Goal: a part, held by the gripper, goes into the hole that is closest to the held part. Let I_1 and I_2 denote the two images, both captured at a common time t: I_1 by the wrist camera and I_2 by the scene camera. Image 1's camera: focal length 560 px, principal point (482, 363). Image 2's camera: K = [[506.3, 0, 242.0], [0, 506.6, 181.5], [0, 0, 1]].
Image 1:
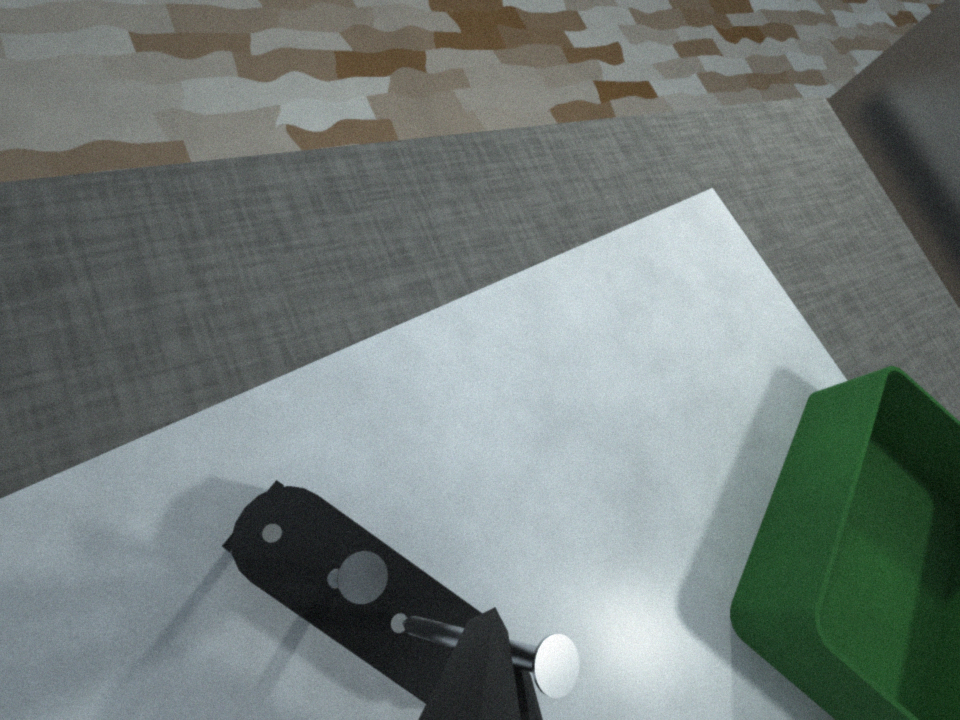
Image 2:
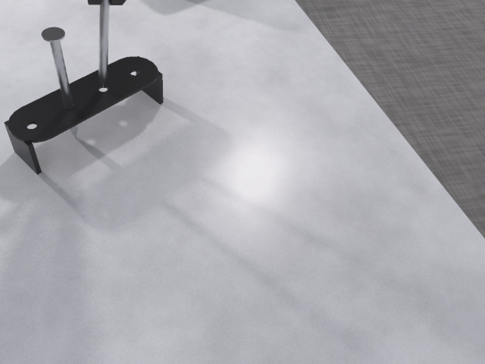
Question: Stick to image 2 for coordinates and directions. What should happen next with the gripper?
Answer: Tilt the part's back end 8° to the left and 9° toward the viewer, pivoting on its tip. Move the part 1 mm toward the viewer. Then slide it straight in.
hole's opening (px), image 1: (399, 623)
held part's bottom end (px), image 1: (402, 622)
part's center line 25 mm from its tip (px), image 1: (438, 632)
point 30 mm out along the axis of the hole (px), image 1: (423, 630)
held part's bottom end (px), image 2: (102, 86)
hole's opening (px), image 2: (103, 88)
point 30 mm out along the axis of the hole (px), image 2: (97, 49)
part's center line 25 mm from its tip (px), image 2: (103, 50)
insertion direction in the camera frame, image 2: [-0.10, 0.63, 0.77]
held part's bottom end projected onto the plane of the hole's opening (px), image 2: (103, 88)
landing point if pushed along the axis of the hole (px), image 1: (401, 622)
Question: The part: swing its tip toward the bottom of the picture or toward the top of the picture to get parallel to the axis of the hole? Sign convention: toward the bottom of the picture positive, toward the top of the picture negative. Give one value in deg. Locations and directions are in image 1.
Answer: 3
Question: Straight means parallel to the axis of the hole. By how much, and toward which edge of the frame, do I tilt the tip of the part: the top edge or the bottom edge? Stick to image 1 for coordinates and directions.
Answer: 3° toward the bottom edge
